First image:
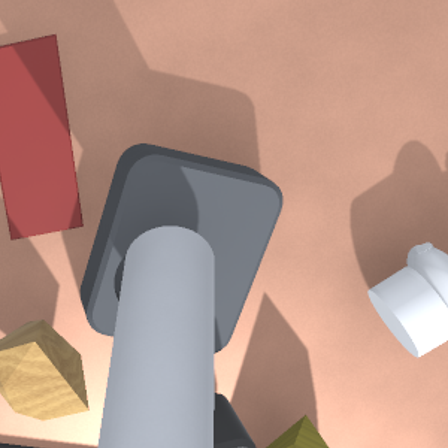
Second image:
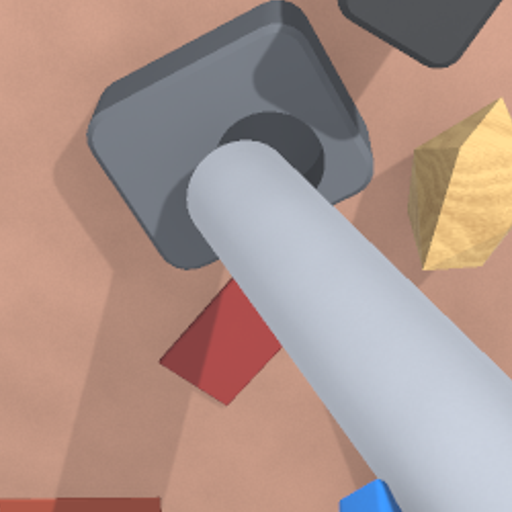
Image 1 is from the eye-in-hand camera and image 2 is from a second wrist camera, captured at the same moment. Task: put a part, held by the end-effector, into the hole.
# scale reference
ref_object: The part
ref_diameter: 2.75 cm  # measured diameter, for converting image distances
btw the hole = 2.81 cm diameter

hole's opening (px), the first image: (156, 280)
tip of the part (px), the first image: (169, 263)
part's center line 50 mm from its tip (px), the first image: (161, 367)
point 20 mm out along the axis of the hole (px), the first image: (169, 301)
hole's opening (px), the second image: (269, 162)
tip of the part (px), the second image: (239, 192)
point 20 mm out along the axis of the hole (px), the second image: (269, 198)
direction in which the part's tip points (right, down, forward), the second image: [-0.34, -0.36, 0.87]
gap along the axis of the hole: 7.9 mm
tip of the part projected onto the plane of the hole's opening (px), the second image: (240, 178)
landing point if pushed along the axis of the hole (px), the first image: (163, 255)
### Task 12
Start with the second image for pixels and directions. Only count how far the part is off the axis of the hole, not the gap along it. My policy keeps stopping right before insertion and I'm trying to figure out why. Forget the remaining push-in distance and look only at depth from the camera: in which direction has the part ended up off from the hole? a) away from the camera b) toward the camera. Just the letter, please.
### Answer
a
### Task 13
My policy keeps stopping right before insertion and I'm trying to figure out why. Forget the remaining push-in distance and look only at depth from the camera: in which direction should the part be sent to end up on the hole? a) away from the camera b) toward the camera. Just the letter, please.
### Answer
b
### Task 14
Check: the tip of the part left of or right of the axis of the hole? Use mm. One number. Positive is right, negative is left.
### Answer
-7.2
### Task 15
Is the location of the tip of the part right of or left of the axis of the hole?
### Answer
left
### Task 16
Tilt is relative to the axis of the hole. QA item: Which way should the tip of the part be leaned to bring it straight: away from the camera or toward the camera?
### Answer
The tip should be leaned 3° toward the camera.
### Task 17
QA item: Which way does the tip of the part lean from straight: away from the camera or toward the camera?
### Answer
The tip leans 3° away from the camera.
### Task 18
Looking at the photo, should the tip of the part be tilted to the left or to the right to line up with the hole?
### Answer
To the right.
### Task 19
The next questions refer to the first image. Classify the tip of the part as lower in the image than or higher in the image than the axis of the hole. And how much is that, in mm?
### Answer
higher, 8.6 mm
